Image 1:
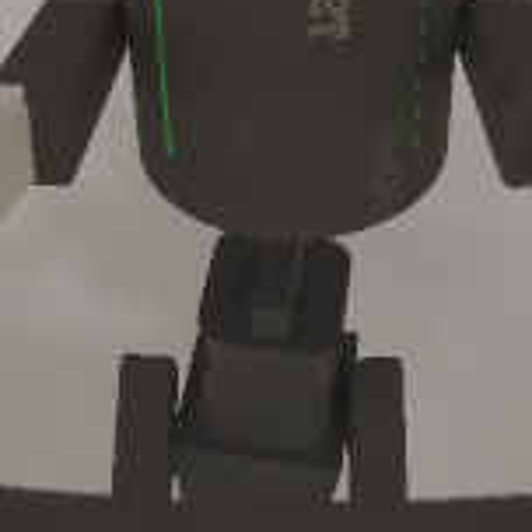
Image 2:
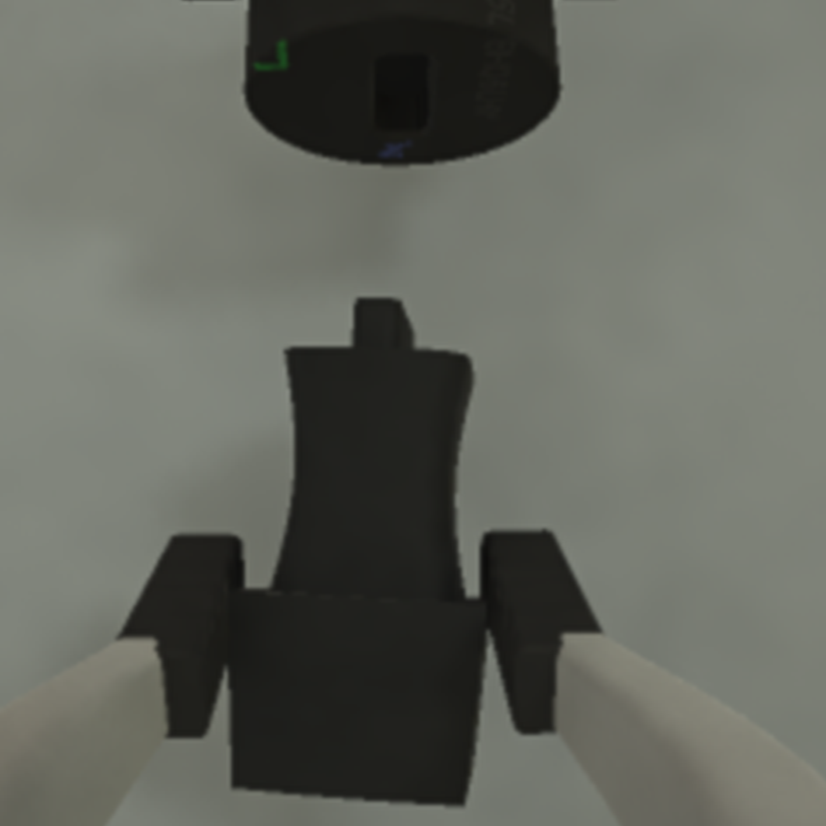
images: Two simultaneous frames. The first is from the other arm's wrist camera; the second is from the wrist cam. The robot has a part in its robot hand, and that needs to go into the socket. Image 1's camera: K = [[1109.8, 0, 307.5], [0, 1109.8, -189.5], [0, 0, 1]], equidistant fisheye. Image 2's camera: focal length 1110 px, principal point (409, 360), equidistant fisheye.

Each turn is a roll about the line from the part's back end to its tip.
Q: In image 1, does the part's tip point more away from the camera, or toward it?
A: toward

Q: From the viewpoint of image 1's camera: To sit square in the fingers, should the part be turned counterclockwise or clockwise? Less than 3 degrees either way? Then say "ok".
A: counterclockwise

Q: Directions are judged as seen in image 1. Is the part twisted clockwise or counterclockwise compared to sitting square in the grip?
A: clockwise

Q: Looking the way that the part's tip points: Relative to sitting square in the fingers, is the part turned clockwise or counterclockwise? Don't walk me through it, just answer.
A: counterclockwise

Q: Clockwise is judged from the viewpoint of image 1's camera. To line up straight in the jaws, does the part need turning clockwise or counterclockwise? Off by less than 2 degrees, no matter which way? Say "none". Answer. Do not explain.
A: counterclockwise
